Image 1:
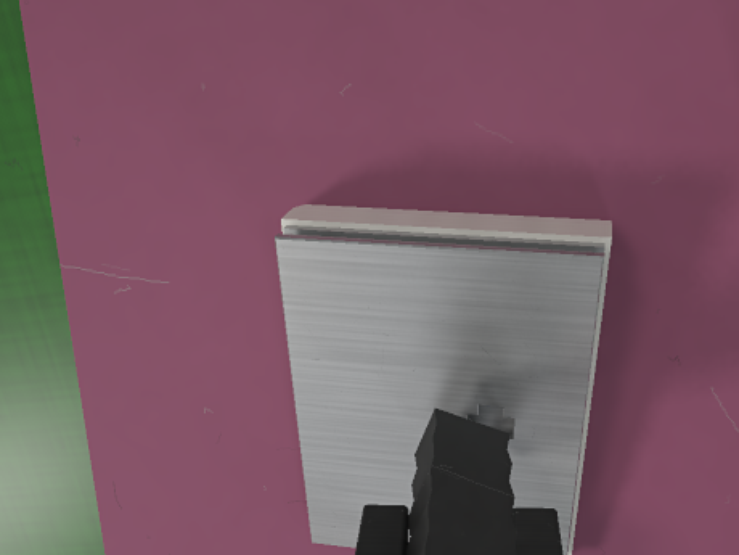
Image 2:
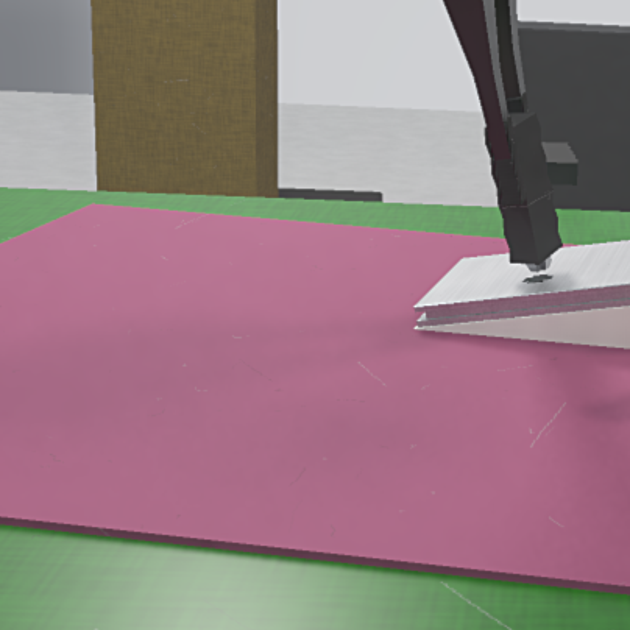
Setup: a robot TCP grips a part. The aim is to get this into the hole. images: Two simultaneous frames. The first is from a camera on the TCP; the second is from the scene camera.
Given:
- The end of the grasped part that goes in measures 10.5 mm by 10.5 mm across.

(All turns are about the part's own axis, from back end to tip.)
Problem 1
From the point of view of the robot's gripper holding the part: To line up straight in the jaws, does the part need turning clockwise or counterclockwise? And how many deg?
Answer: counterclockwise, 21 degrees
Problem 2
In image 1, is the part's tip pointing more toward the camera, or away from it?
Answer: away
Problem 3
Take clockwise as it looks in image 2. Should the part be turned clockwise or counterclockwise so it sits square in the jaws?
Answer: counterclockwise
